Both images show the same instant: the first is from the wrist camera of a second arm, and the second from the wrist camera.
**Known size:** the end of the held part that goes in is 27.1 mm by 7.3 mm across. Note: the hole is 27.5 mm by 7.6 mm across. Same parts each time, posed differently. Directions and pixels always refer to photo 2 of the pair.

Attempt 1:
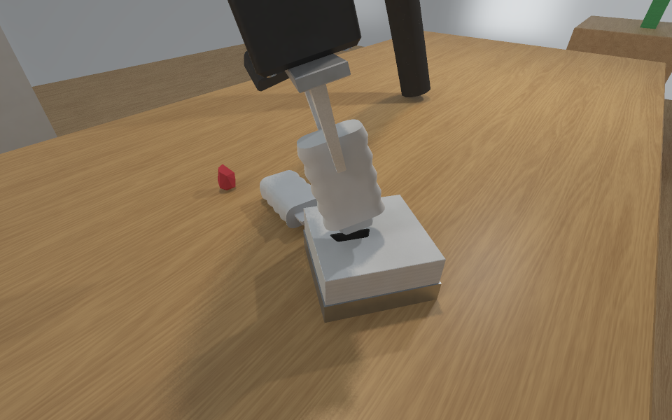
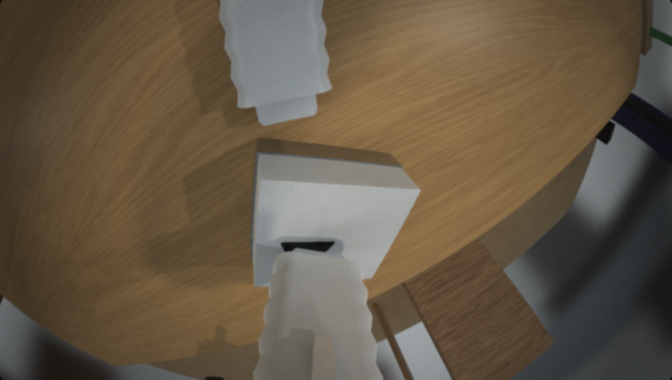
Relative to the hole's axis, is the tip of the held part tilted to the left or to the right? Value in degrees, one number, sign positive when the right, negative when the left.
12
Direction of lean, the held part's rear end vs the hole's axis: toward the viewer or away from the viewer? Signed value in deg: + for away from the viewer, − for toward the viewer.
-11
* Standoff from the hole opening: 6.2 mm

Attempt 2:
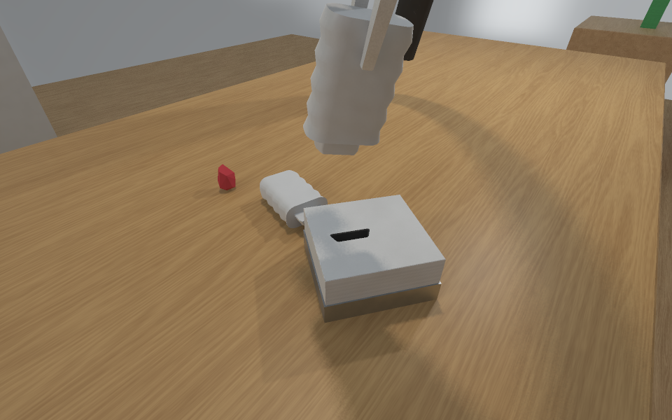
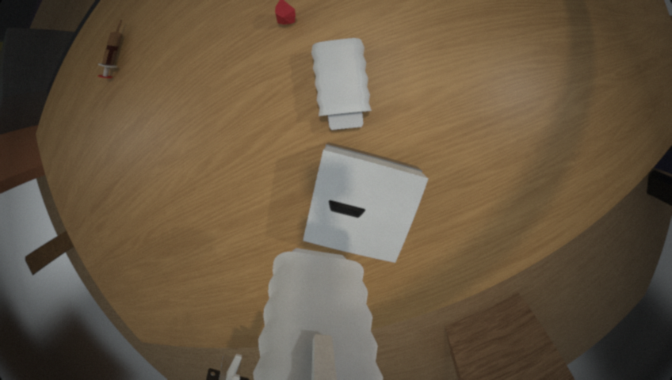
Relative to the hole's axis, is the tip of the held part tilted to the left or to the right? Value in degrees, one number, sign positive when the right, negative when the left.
-9
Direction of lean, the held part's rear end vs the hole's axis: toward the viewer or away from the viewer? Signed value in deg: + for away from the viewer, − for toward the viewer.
8
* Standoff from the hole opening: 66.5 mm

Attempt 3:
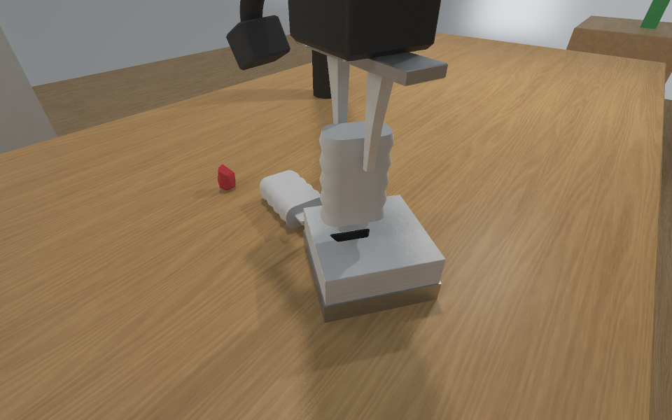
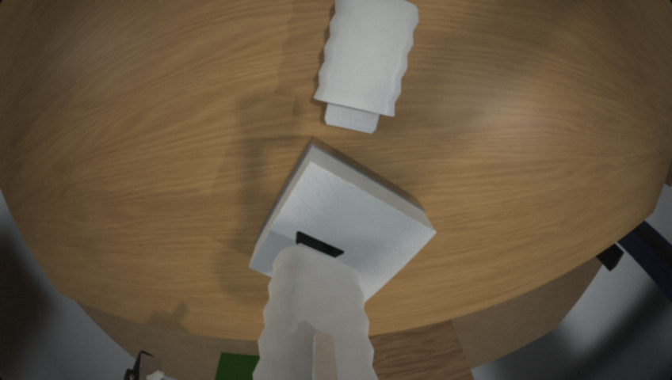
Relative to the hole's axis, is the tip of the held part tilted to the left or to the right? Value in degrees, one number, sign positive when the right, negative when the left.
0
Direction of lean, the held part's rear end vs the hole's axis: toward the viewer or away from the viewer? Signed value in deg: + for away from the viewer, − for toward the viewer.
0
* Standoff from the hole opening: 7.4 mm
